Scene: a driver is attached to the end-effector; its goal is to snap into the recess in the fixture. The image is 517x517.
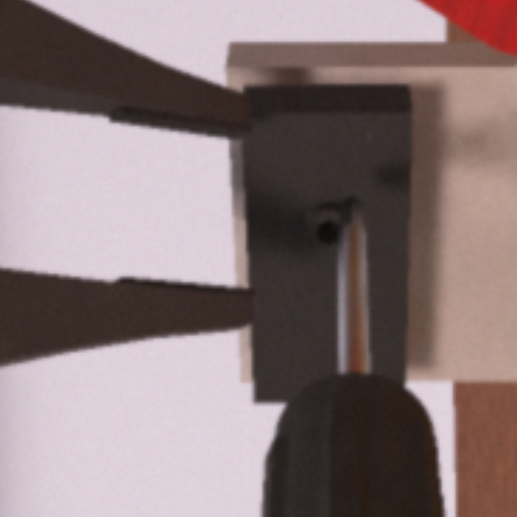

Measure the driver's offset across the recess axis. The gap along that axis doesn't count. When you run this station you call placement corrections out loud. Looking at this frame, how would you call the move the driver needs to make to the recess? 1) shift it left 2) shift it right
1

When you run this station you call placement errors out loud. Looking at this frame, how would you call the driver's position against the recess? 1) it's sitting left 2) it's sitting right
2

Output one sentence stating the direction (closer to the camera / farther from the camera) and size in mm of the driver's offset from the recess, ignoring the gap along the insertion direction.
The driver is 7.8 mm closer to the camera.

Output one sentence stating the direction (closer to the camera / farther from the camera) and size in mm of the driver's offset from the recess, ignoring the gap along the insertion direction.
The driver is 7.8 mm closer to the camera.

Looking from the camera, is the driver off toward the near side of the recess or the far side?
Near side
